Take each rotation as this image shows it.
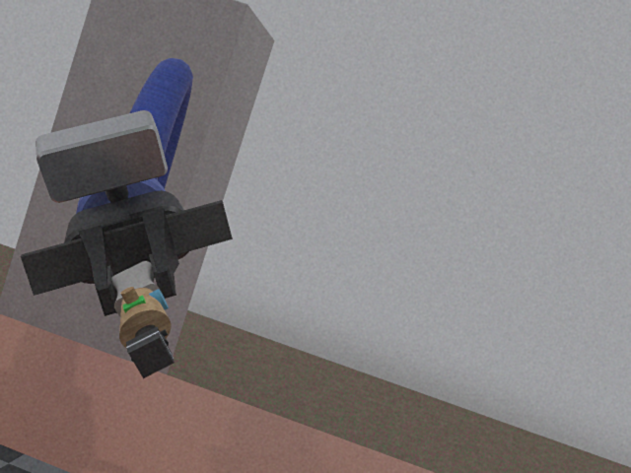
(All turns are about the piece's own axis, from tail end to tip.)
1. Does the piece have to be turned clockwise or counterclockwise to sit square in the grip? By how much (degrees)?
Clockwise, 11°

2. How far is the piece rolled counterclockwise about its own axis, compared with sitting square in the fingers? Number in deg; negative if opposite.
11
